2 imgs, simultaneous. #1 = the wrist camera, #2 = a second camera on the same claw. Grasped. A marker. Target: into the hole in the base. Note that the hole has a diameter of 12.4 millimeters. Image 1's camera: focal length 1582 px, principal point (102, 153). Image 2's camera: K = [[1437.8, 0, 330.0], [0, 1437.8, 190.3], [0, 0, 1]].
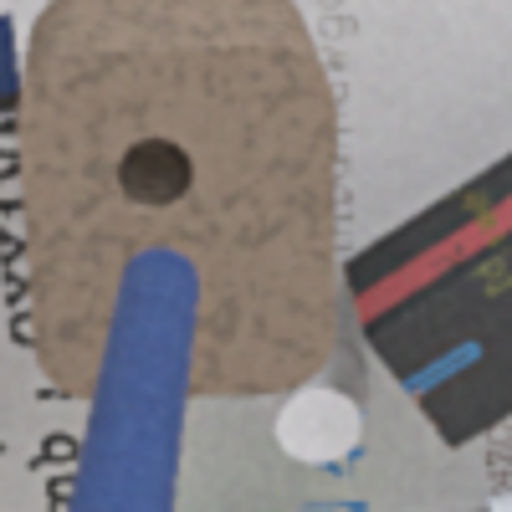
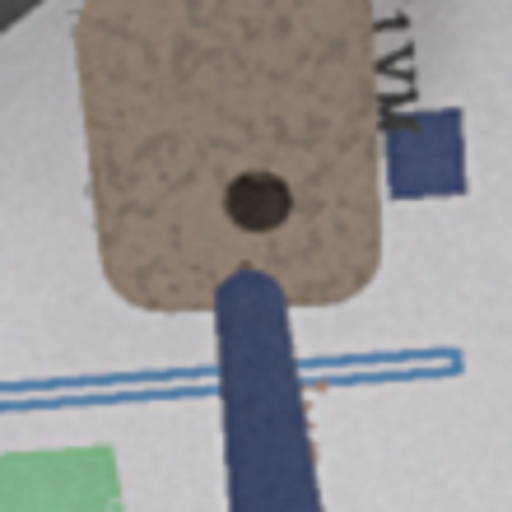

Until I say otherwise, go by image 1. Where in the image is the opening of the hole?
(155, 174)

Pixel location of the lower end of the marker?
(167, 244)

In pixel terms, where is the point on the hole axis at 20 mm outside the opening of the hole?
(159, 223)

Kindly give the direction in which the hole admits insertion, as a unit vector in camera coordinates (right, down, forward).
[0.00, -0.36, 0.93]

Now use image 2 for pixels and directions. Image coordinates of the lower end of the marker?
(244, 263)

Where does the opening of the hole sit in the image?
(258, 202)

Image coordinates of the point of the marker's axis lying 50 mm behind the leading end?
(264, 421)

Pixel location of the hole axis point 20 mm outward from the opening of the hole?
(252, 245)

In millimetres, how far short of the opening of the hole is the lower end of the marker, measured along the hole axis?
27.5 mm

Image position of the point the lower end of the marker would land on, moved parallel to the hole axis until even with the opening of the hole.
(253, 201)

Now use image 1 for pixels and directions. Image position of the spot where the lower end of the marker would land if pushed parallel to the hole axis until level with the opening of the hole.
(160, 175)

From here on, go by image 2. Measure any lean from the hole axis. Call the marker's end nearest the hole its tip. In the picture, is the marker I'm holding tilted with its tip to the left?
Yes

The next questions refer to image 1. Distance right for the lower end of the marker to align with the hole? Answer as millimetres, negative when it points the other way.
-0.9

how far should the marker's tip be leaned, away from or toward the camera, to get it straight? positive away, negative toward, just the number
-2°

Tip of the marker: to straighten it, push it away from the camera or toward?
Toward
